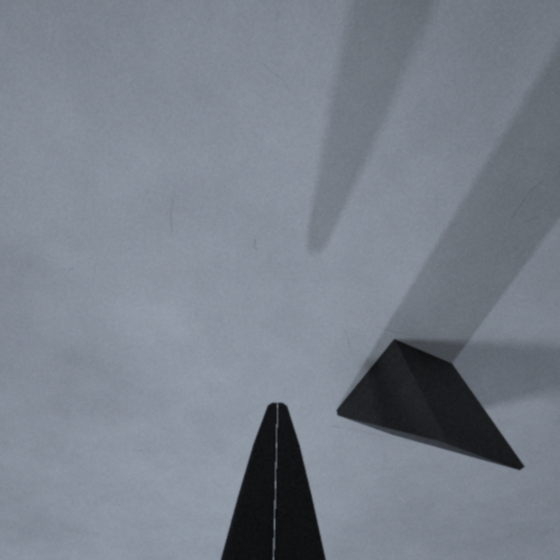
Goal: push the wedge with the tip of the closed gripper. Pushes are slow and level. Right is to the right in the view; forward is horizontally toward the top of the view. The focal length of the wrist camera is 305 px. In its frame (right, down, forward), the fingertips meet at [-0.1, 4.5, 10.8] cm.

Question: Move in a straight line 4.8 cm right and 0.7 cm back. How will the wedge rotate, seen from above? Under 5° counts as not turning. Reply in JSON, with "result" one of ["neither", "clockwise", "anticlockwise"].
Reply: {"result": "neither"}

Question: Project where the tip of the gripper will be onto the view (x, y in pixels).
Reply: [410, 421]

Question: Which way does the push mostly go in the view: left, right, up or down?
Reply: right

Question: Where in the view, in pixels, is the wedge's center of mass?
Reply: [413, 406]
